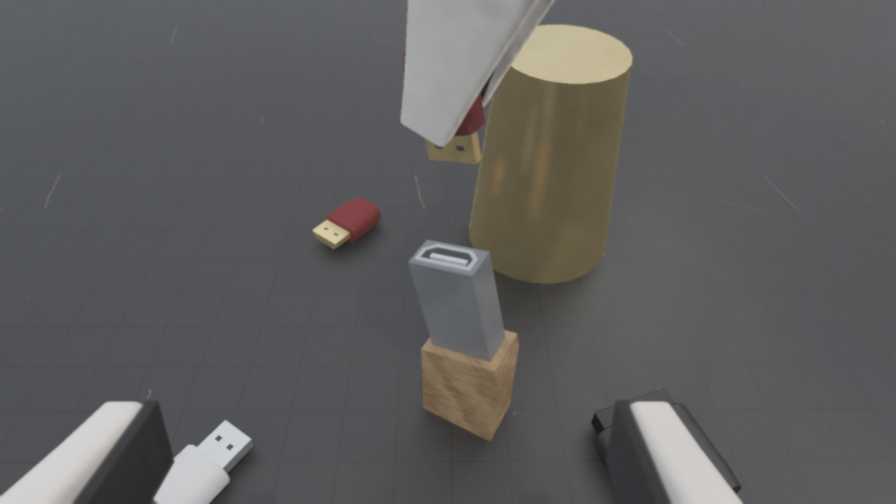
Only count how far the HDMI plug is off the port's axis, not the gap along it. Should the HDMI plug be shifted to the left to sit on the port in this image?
Yes
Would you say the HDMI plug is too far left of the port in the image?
No
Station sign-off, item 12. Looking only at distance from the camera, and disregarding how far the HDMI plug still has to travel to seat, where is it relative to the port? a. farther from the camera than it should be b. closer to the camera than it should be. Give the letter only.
a
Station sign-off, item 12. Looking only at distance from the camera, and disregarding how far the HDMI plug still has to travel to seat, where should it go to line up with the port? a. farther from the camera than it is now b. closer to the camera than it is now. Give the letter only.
b
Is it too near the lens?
No
